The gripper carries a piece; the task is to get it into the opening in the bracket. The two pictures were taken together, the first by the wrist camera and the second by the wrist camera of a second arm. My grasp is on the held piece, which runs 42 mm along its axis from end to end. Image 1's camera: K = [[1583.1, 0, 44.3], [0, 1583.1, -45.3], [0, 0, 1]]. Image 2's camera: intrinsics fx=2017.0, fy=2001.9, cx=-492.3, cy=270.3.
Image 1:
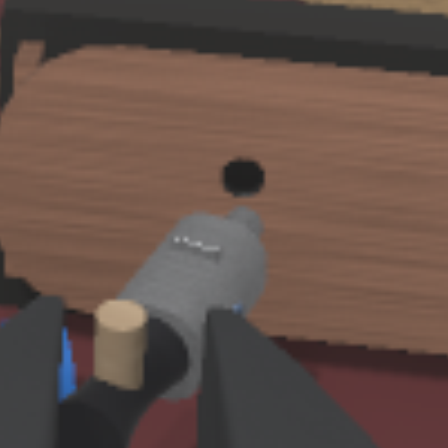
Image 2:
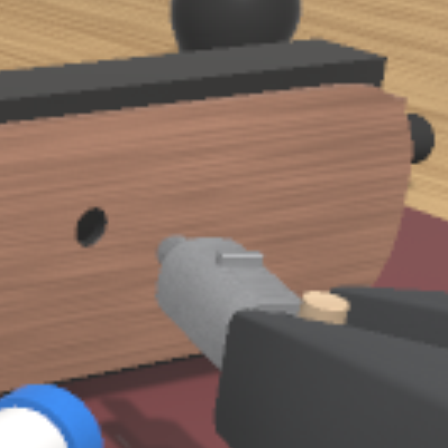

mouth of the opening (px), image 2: (91, 227)
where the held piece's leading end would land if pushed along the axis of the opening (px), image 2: (94, 217)

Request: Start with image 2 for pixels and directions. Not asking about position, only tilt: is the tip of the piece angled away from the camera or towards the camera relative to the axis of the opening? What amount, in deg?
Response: away, 17°

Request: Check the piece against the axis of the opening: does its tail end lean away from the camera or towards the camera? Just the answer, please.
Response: towards

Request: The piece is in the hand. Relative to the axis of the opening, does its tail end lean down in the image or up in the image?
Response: down
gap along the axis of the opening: 14.2 mm
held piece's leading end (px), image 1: (245, 223)
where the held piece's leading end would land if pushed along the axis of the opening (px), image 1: (246, 168)
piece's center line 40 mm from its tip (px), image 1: (95, 424)
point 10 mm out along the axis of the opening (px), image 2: (145, 250)
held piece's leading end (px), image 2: (173, 250)
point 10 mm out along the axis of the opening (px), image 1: (242, 215)
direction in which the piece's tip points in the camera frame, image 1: [0.47, -0.35, 0.81]
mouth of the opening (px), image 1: (242, 177)
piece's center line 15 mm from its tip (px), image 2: (225, 301)
